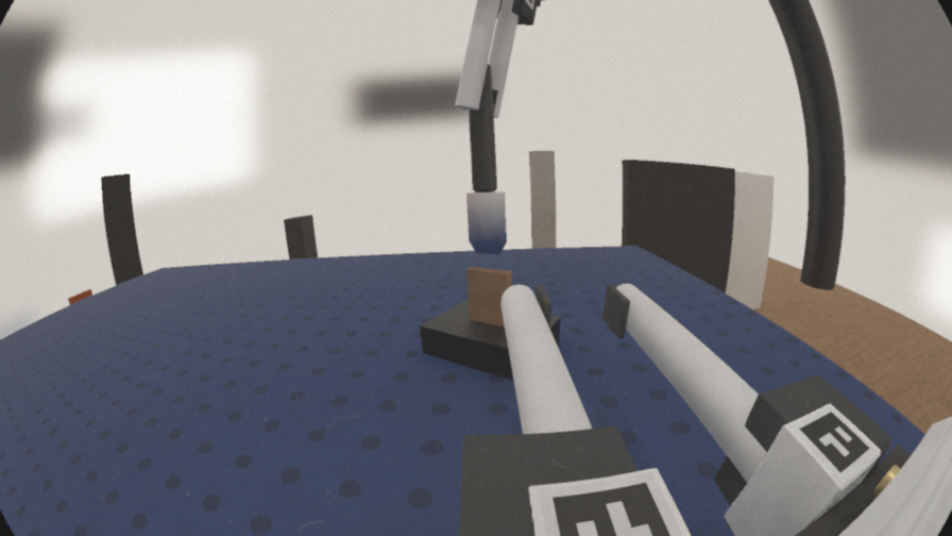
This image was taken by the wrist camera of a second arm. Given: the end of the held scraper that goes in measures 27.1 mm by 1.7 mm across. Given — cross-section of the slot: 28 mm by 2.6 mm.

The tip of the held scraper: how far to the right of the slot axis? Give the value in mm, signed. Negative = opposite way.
-0.2

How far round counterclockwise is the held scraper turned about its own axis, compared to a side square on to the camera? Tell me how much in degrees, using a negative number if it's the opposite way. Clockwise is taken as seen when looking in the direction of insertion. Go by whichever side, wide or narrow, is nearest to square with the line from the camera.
-27

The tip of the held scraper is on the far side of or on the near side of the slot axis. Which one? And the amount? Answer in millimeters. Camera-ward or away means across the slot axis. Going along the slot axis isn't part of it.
Can't tell exactly from this view: somewhere between 8.0 mm to the near side and 4.0 mm to the far side. A closer look or another angle would help.

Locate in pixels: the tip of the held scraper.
(487, 253)

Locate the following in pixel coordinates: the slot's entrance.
(488, 269)

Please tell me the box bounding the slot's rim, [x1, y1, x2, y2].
[470, 267, 508, 272]

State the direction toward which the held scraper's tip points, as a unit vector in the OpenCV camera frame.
[0.05, 0.97, 0.25]

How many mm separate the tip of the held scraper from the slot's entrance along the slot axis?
10.9 mm

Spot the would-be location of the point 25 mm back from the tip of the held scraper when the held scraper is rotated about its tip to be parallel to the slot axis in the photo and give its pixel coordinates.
(486, 215)
